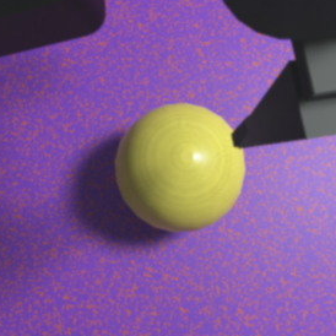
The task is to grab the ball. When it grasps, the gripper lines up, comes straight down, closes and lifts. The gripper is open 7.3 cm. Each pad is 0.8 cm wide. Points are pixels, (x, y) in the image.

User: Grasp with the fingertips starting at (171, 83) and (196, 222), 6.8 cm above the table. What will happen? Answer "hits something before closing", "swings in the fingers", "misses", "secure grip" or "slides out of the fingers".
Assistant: slides out of the fingers
